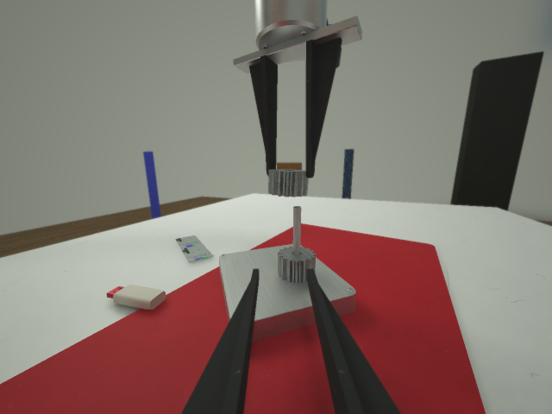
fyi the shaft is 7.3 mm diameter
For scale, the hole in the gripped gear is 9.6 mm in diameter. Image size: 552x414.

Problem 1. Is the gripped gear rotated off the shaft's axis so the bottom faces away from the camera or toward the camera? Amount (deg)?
away, 1°
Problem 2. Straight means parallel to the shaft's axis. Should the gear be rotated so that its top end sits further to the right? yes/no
no
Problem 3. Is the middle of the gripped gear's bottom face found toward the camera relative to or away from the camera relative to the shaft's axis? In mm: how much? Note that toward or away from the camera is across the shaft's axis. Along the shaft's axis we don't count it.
Can't tell exactly from this view: somewhere between 3.0 mm toward and 16.0 mm away. A closer look or another angle would help.
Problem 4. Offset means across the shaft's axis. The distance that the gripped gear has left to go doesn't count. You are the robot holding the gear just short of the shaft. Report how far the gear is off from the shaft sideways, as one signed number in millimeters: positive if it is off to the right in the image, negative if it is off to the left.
-9.1 mm
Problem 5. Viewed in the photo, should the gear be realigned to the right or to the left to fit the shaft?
Right
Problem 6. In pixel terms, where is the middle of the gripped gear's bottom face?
[287, 193]
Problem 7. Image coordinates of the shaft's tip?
[297, 206]
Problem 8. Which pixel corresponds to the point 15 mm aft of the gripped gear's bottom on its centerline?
[288, 177]
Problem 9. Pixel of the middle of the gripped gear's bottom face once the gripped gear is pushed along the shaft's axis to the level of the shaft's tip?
[287, 205]
